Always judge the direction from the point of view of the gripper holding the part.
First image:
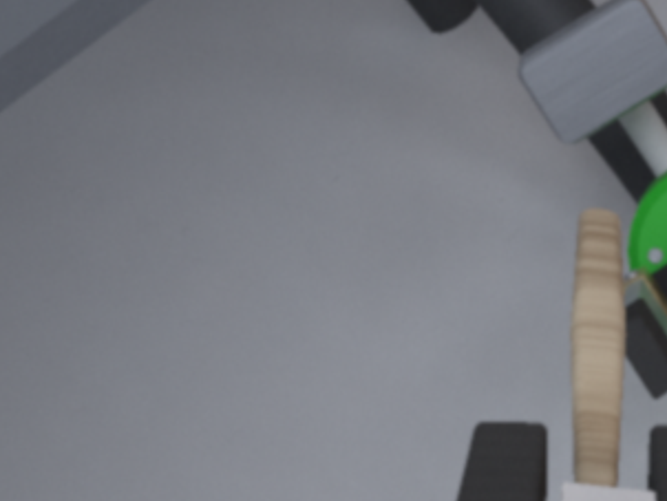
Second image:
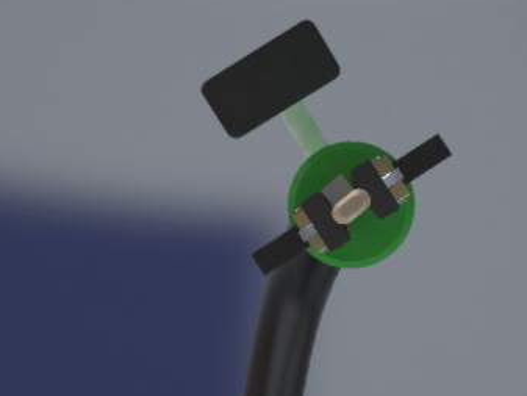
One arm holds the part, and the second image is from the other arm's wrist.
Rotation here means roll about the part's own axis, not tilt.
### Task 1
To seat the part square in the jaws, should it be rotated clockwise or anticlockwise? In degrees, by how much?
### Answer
Anticlockwise, 6°
